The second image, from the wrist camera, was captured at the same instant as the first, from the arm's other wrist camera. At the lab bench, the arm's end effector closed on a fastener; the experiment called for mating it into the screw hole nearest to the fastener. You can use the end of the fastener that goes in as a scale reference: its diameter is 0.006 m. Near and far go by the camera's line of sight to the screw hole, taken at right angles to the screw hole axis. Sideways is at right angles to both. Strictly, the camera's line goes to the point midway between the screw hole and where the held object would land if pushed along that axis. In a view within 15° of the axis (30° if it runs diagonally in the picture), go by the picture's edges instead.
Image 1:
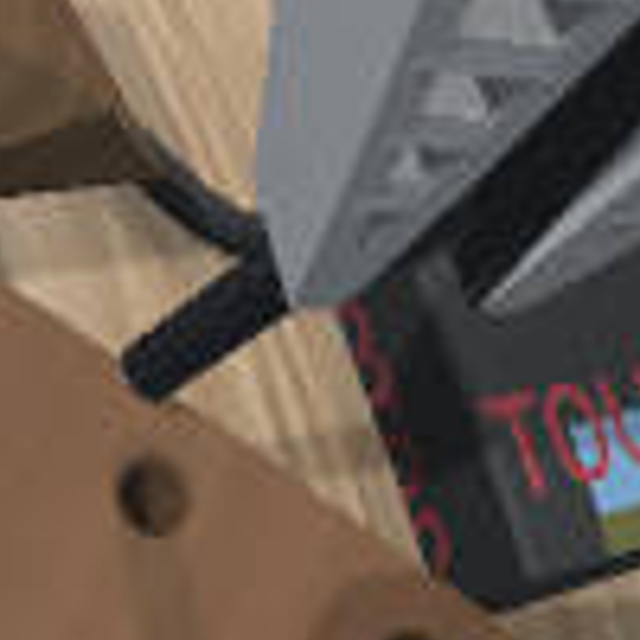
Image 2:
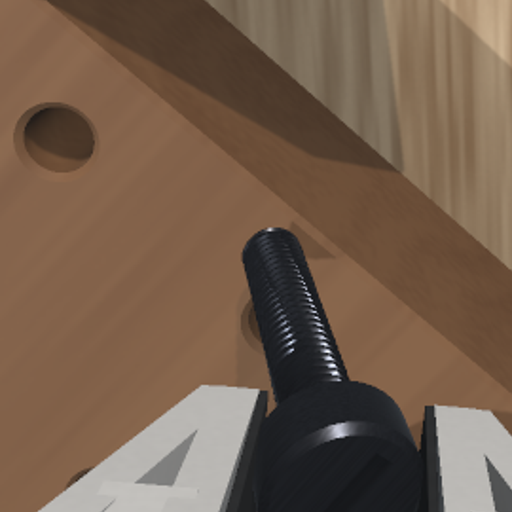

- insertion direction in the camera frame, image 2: [-0.04, -0.27, 0.96]
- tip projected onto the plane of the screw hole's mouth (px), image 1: [129, 391]
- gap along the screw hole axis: 4.1 mm
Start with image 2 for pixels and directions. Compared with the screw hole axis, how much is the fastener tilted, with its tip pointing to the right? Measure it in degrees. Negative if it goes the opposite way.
-15
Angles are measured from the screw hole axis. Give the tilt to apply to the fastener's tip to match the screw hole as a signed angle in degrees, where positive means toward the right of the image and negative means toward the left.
+15°
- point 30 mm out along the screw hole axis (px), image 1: [309, 348]
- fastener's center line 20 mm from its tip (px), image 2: [304, 364]
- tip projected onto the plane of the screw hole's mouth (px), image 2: [277, 235]
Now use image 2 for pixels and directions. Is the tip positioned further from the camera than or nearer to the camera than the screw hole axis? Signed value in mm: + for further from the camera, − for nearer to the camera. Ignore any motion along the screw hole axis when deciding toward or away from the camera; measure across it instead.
-9.7
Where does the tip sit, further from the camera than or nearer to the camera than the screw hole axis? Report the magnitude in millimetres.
9.7 mm nearer
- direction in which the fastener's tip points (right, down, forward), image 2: [-0.30, -0.29, 0.91]
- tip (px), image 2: [271, 253]
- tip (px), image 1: [145, 372]
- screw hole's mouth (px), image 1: [158, 496]
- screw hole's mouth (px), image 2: [280, 323]
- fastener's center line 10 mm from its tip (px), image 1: [214, 324]
